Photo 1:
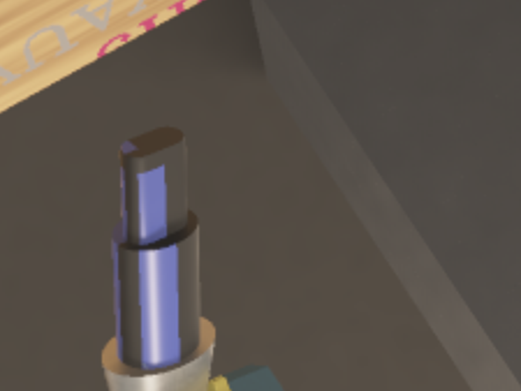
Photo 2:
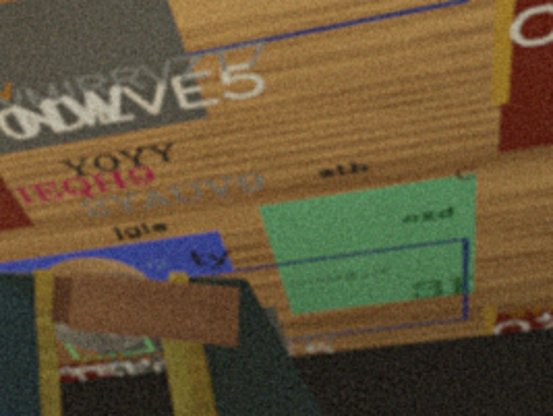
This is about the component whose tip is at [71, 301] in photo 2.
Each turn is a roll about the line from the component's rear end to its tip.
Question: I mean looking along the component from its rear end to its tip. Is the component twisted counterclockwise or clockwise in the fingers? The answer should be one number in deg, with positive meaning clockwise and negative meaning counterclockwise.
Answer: +4.2
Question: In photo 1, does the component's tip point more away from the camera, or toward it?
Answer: toward
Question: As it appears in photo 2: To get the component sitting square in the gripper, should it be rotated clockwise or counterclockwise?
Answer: counterclockwise
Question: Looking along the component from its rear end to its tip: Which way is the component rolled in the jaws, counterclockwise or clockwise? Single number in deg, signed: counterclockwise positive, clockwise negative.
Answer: -4.2
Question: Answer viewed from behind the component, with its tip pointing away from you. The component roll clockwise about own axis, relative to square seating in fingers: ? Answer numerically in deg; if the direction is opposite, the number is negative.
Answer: +4.2
